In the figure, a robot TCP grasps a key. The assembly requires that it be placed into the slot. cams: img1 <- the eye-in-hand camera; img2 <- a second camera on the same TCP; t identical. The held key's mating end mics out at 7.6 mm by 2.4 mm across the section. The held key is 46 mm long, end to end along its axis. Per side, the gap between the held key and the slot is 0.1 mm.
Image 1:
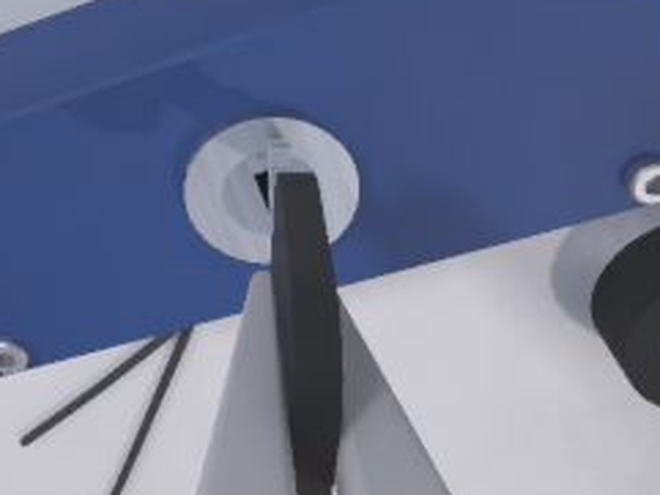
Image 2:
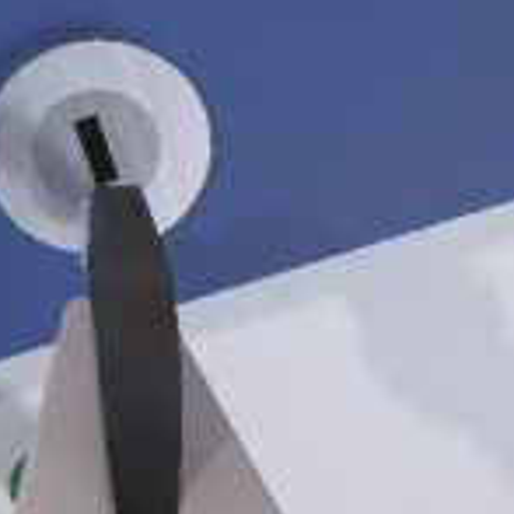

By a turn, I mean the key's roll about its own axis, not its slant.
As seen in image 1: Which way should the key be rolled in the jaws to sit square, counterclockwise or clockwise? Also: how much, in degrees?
0°

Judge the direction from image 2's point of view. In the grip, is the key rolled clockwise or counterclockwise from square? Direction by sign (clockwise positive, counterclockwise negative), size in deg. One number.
0

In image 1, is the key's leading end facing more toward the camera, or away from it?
Away
